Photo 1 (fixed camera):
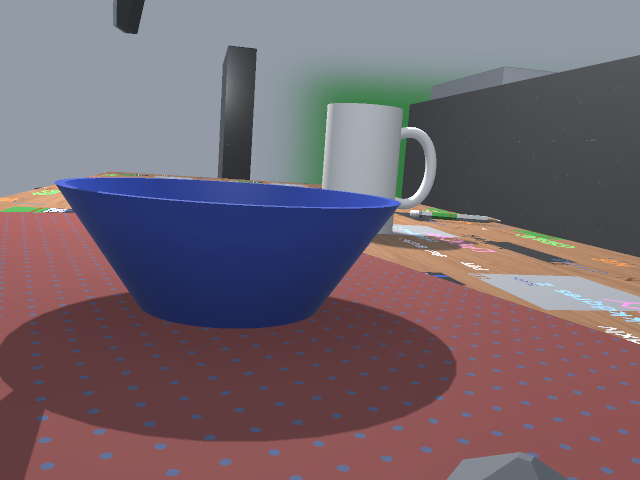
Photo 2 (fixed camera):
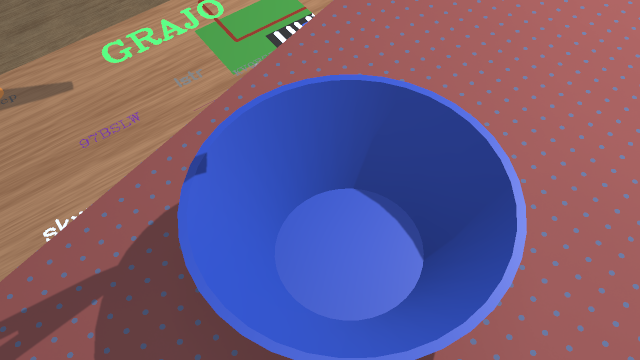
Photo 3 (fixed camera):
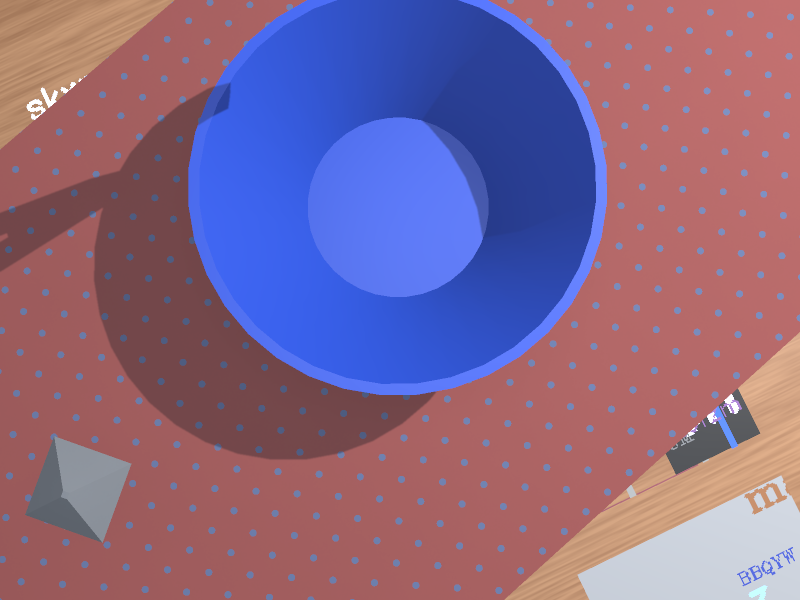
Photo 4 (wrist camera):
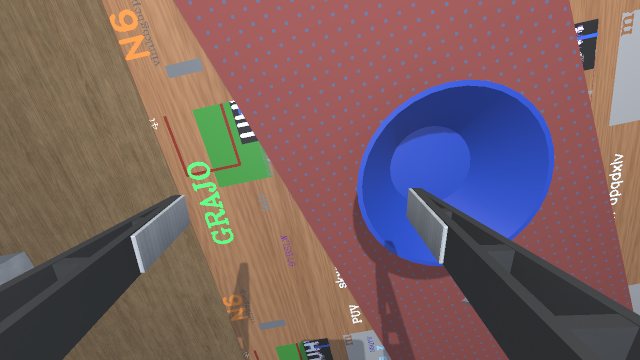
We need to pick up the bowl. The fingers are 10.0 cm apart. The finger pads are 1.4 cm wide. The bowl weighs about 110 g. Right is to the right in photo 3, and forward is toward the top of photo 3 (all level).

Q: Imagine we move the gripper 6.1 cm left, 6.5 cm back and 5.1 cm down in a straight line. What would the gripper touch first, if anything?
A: Nothing
